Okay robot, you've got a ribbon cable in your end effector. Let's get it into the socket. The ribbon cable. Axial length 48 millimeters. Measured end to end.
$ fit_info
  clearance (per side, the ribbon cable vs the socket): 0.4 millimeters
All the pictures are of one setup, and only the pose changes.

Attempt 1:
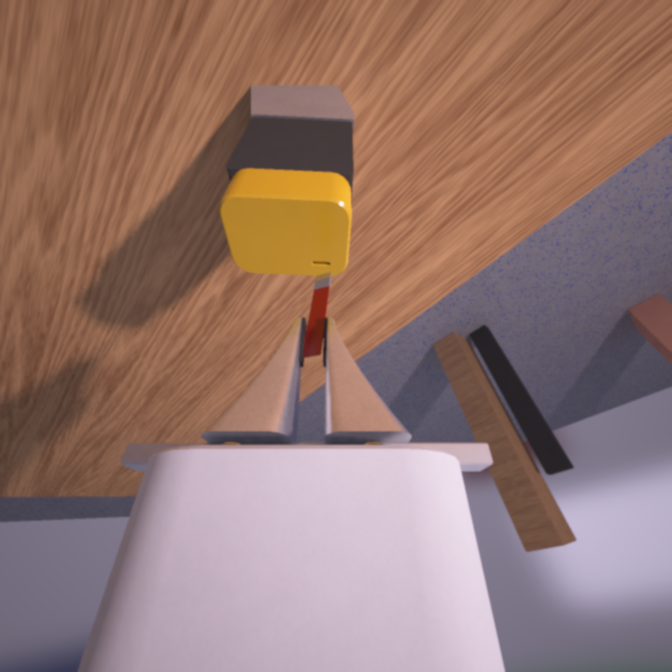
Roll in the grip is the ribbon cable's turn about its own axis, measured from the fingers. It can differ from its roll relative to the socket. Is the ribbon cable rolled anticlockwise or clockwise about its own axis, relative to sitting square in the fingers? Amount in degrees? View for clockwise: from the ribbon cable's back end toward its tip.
21° anticlockwise
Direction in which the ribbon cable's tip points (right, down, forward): [0.07, -0.73, 0.68]

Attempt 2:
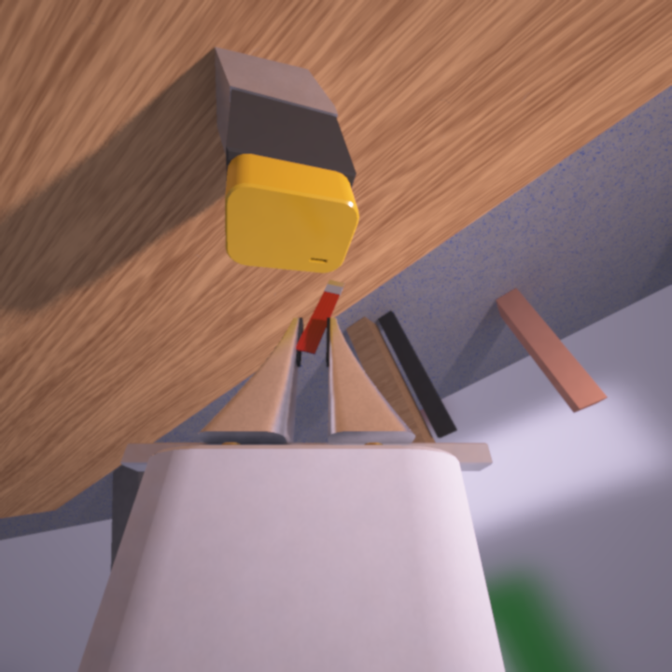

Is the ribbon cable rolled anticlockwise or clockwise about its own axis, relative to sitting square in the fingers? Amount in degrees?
6° clockwise
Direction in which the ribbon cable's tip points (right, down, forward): [0.23, -0.63, 0.74]

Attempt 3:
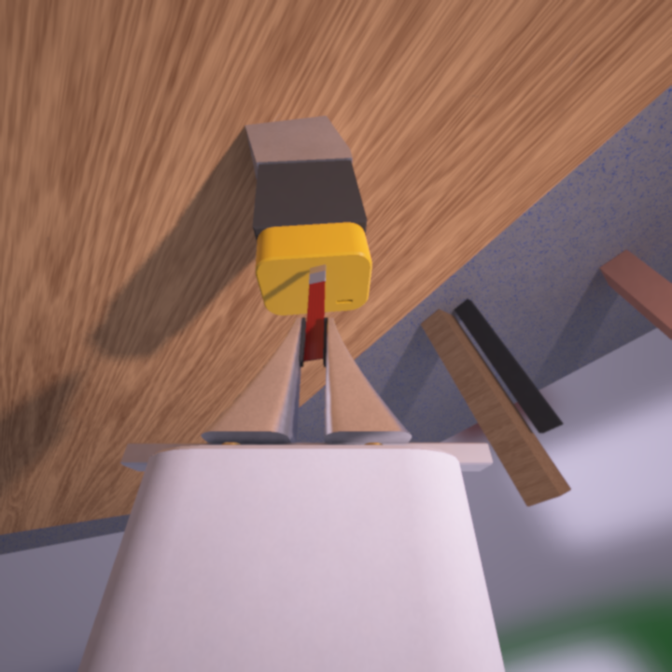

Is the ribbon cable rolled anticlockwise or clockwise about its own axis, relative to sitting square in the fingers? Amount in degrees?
17° anticlockwise
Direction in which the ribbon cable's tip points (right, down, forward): [0.00, -0.82, 0.58]
